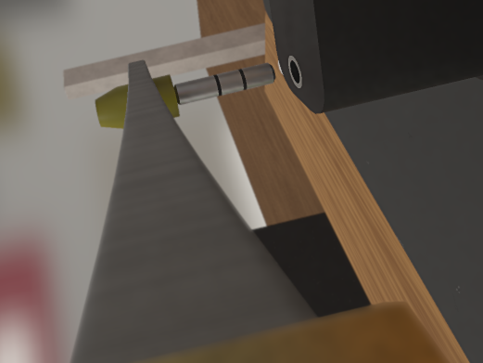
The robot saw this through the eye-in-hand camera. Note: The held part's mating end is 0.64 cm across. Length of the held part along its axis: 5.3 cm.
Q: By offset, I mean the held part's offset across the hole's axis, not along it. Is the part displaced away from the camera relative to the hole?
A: Yes
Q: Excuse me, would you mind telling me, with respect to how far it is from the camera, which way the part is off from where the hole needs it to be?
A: Too far from the camera
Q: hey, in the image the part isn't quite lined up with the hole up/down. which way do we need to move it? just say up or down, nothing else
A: down
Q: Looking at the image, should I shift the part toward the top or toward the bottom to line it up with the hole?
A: Shift it toward the bottom of the image.
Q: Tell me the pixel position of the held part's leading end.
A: (272, 72)
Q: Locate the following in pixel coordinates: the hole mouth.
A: (295, 71)
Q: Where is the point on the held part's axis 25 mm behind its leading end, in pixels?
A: (190, 91)
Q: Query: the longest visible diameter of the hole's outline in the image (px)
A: 24 px
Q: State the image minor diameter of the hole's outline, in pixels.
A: 7 px
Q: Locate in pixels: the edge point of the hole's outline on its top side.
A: (291, 60)
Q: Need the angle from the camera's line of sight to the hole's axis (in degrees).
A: 73°
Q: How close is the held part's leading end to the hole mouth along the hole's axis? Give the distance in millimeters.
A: 6 mm
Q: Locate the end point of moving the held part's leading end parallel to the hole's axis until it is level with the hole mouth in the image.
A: (291, 67)
